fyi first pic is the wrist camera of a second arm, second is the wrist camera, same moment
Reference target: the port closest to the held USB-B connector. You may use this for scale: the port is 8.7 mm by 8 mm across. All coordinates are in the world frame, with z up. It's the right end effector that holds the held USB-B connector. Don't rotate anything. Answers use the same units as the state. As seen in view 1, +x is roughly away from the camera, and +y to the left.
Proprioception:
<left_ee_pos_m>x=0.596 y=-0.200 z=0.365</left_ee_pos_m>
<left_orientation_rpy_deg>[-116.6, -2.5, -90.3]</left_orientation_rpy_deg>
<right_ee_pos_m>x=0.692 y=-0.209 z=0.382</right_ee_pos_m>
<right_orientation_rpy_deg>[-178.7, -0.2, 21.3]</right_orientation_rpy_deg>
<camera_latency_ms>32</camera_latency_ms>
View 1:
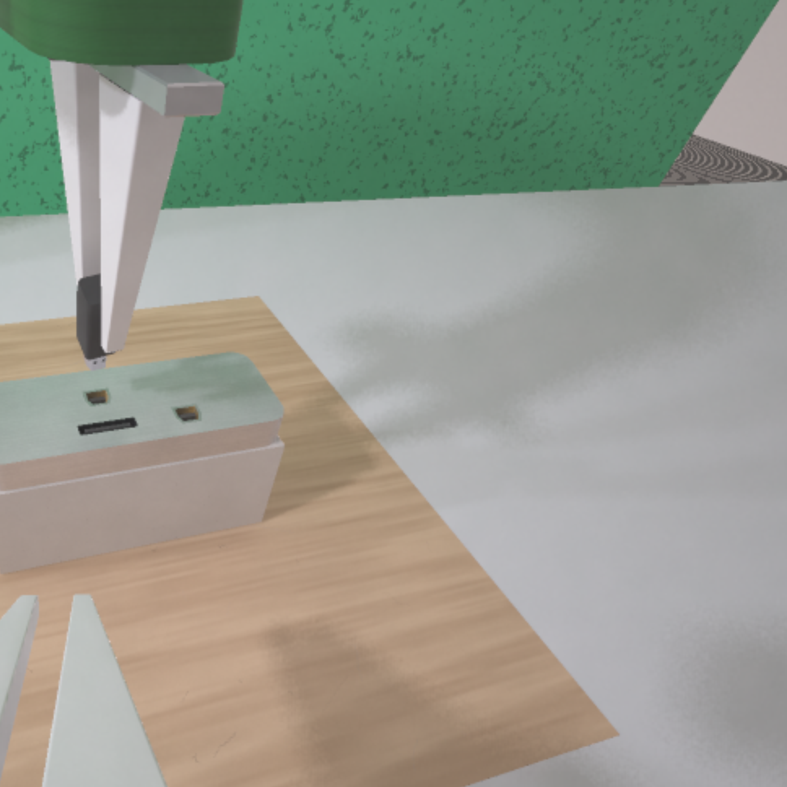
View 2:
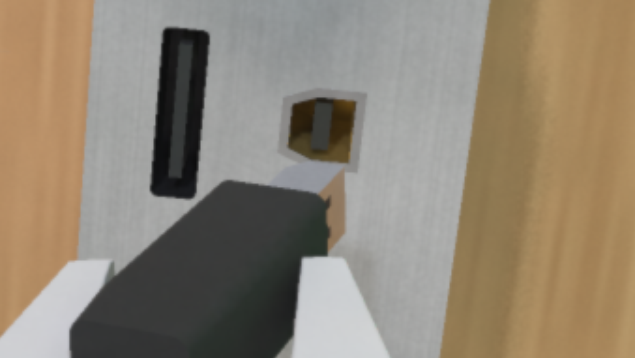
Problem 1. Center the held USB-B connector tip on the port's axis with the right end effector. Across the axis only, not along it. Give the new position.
x=0.692 y=-0.210 z=0.382
